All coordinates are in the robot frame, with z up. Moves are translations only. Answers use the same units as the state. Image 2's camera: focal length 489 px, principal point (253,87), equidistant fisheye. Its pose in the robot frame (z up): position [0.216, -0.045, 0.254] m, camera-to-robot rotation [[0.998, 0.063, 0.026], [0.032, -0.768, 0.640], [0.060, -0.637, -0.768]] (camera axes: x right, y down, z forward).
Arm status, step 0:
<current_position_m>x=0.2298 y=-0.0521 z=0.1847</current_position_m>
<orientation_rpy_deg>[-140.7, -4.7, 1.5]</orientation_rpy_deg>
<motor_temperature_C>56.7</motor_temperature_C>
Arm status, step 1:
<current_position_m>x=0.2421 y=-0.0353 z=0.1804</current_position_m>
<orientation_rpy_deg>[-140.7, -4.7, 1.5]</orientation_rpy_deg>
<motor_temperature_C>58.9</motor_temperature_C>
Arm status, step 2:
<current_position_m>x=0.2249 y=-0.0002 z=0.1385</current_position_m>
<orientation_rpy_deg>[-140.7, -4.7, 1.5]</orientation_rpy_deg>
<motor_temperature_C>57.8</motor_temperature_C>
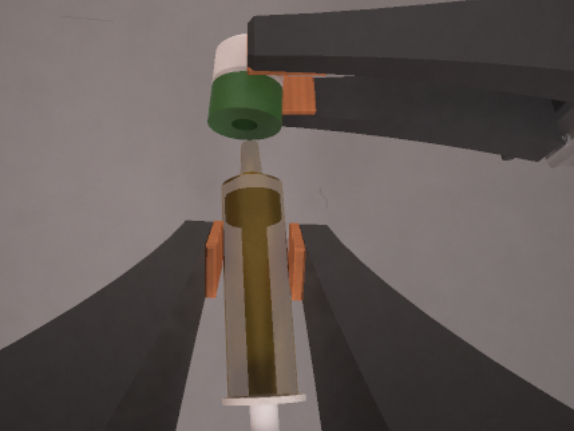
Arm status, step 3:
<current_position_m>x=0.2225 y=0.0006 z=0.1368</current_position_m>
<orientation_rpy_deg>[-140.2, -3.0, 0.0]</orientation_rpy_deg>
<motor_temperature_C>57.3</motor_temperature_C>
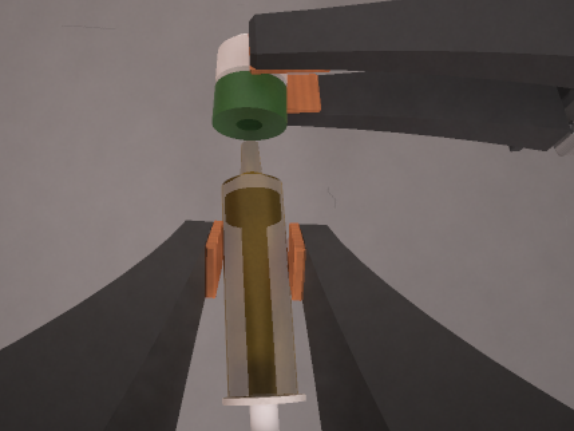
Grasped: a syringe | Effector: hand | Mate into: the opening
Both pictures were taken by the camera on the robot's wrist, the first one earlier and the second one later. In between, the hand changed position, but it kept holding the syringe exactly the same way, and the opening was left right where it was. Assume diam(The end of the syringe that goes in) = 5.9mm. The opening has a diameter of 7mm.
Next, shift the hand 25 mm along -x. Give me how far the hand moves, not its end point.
x=-0.0250 y=0.0000 z=0.0000
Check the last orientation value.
[-140.2, -3.0, 0.0]
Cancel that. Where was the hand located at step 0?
x=0.2298 y=-0.0521 z=0.1847
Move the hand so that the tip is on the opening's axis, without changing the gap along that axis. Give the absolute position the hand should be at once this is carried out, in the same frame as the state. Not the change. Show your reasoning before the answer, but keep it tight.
Now at x=0.2225 y=0.0006 z=0.1368
Move by x=-0.0005 y=-0.0012 z=0.0075
x: 0.2225 - 0.0005 = 0.2220
y: 0.0006 - 0.0012 = -0.0006
z: 0.1368 + 0.0075 = 0.1443
So: x=0.2220 y=-0.0006 z=0.1443
